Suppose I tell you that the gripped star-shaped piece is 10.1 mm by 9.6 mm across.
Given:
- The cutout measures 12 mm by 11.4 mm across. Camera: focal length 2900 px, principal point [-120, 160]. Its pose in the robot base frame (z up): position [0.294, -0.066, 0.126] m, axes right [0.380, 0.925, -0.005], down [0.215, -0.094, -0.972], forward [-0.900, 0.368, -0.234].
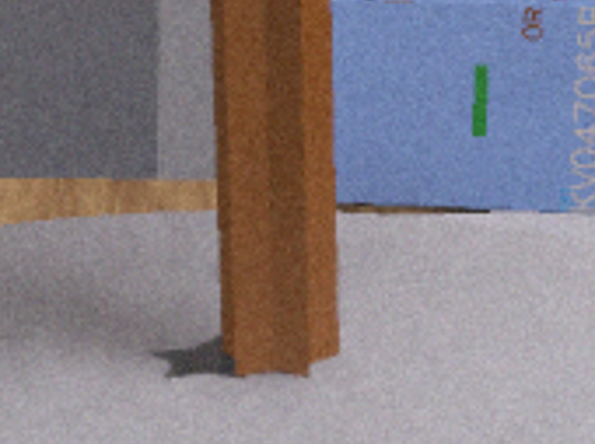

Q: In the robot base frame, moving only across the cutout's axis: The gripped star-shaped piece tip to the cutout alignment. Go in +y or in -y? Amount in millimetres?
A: 3.9 mm -y
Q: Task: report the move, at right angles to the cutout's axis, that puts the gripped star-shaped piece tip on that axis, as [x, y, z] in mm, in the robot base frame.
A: [-4.8, -3.9, -0.4]
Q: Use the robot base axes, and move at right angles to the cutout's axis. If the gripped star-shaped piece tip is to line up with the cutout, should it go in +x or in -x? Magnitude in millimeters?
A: 4.8 mm -x
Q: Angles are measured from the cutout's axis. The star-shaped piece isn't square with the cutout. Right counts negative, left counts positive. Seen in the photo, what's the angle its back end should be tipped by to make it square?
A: 2°
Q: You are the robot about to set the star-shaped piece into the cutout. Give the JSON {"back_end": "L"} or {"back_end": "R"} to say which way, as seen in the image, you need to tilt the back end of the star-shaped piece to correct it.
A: {"back_end": "L"}
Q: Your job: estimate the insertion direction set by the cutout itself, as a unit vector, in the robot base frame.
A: [0.00, 0.10, -1.00]
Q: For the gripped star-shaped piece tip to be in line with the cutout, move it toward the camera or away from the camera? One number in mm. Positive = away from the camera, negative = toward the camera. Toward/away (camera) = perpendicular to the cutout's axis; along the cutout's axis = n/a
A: 2.4
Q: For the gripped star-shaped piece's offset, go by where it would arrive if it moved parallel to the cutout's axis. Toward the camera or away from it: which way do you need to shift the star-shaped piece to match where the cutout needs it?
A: Away
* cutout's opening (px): [211, 359]
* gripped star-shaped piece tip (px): [278, 361]
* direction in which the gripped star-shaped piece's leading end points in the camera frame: [0.06, 0.97, 0.25]
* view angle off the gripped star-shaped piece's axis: 71°
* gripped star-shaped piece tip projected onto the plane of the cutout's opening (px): [278, 365]
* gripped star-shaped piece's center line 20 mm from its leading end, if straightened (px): [264, 138]
